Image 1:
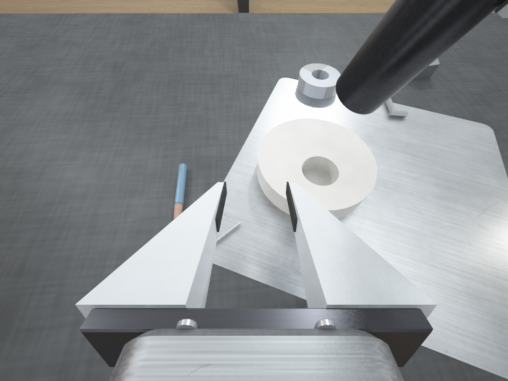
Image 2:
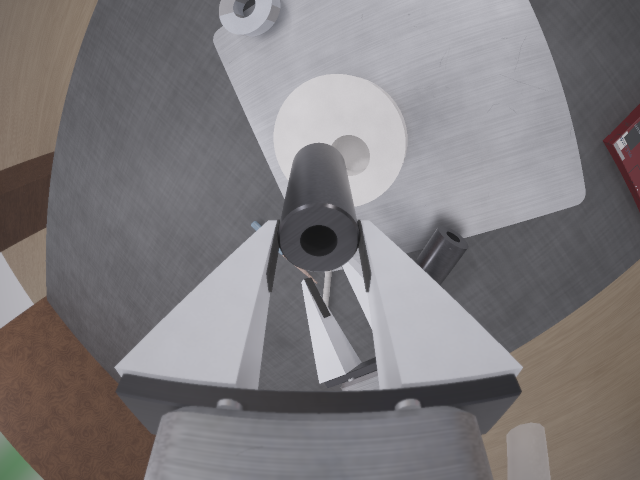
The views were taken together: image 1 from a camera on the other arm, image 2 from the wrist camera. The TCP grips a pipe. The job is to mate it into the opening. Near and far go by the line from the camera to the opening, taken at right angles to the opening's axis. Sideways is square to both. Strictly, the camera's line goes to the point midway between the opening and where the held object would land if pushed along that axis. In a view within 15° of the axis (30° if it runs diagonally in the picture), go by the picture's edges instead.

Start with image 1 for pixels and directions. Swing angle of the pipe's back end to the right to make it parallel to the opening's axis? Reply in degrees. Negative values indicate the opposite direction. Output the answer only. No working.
-16

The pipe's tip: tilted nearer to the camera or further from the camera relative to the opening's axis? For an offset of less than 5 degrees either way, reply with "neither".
Further

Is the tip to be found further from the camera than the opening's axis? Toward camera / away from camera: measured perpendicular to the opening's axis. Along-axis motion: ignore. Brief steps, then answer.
Image 1: tip at [358, 92], opening at [320, 170]
Image 2: tip at [318, 168], opening at [349, 155]
Let g be the gap along the axis, d the offset away from image 1's camera, and s the offset to the right in image 1
s ≈ 2.0 mm
In image 1 it looks 52.9 mm out along the axis: 0.66 g + 0.76 d - 0.01 s = 52.9
In image 2 it looks -4.9 mm across the axis (down is positive): -0.92 d + 0.39 s = -4.9
Solving: g = 73.1 mm, d = 6.2 mm
Answer: Yes

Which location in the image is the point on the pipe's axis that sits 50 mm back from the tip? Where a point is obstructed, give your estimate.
[433, 11]

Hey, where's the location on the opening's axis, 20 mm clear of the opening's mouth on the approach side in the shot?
[326, 155]

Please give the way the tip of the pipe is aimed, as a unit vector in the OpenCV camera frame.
[-0.17, 0.23, 0.96]

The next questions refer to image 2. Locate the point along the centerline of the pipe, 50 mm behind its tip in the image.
[318, 209]

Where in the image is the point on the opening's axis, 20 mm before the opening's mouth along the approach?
[342, 160]

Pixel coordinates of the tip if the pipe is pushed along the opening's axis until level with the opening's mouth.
[349, 147]

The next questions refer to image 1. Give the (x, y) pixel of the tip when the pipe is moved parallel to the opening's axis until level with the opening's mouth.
[324, 166]
